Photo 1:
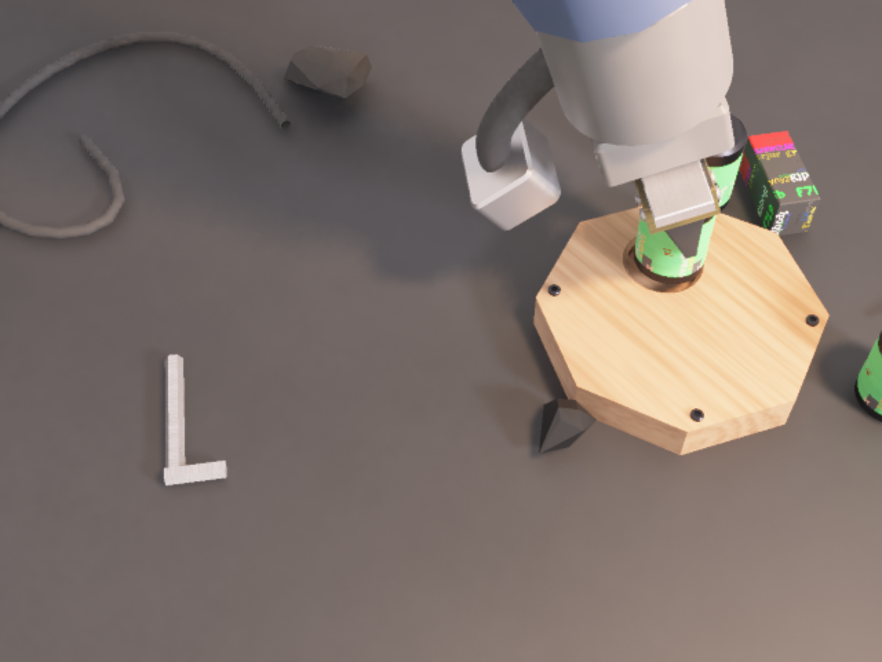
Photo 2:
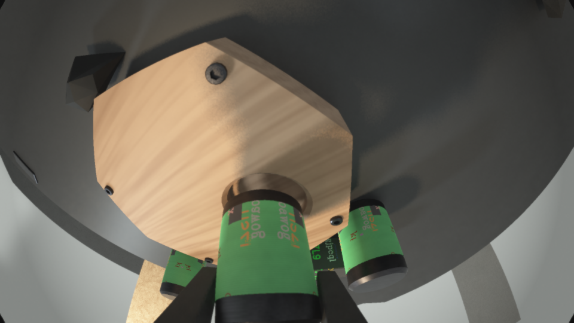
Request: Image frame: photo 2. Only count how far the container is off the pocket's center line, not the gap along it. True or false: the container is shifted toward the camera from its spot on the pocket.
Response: False
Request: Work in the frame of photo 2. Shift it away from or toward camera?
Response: Toward
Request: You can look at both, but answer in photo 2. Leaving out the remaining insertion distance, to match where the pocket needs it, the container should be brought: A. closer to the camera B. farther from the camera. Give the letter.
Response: A
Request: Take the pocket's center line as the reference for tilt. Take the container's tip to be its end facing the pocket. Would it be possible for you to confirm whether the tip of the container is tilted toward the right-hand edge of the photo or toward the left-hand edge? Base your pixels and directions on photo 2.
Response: It is tilted toward the left-hand edge.
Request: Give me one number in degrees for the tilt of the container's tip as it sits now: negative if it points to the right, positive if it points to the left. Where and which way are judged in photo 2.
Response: +5°
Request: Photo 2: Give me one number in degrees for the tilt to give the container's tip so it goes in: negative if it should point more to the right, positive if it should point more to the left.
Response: -5°
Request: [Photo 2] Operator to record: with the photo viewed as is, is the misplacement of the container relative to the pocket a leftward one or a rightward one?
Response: Leftward
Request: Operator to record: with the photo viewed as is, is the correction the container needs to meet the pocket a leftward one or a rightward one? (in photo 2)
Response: Rightward
